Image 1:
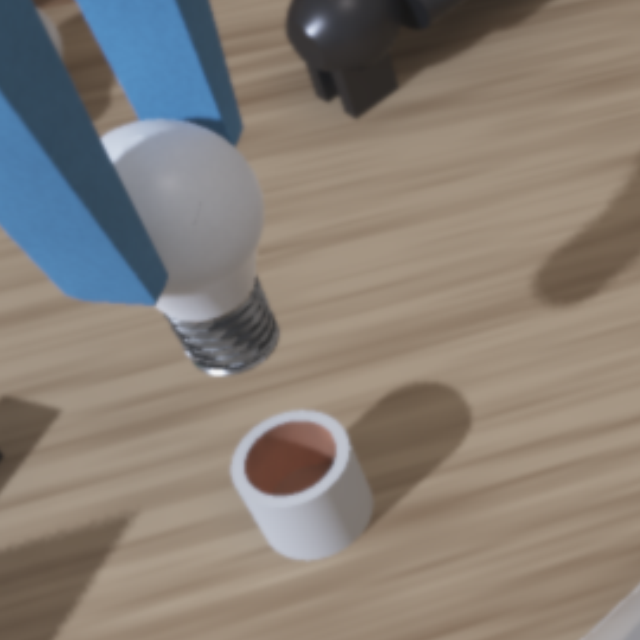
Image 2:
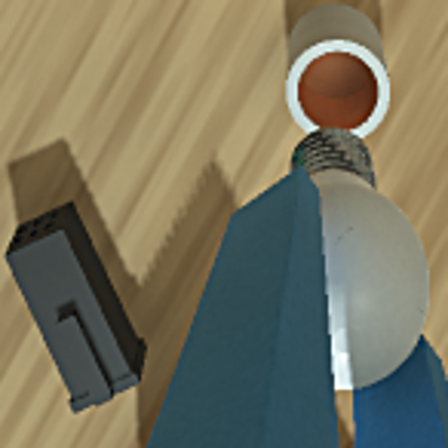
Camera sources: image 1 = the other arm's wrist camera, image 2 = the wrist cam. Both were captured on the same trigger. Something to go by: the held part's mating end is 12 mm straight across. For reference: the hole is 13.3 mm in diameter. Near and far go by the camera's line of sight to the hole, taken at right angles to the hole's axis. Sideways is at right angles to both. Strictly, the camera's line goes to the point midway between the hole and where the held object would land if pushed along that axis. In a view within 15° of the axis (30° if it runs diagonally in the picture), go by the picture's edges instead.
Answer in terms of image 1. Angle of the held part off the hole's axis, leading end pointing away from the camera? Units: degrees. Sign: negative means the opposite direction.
1
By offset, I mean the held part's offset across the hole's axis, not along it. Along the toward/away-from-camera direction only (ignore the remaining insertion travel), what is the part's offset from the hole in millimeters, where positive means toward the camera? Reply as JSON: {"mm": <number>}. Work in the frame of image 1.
{"mm": -2}
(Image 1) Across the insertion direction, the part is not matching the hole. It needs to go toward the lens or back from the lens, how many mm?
Toward the lens, 2 mm.
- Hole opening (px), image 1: (290, 457)
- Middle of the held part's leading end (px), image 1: (234, 342)
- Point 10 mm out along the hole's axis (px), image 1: (270, 418)
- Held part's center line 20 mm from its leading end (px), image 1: (183, 239)
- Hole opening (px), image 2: (338, 91)
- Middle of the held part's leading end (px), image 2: (330, 166)
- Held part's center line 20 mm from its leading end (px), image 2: (338, 253)
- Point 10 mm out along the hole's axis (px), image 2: (340, 122)
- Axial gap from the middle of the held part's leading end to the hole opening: 25 mm
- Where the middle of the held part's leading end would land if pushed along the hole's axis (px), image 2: (326, 86)
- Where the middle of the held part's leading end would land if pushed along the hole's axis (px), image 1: (287, 446)
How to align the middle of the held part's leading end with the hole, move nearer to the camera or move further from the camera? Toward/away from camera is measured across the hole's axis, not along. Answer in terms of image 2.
Further
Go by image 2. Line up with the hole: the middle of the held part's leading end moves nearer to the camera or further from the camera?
Further
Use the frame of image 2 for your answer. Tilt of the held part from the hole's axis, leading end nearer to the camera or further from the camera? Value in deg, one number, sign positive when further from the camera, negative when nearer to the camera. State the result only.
0
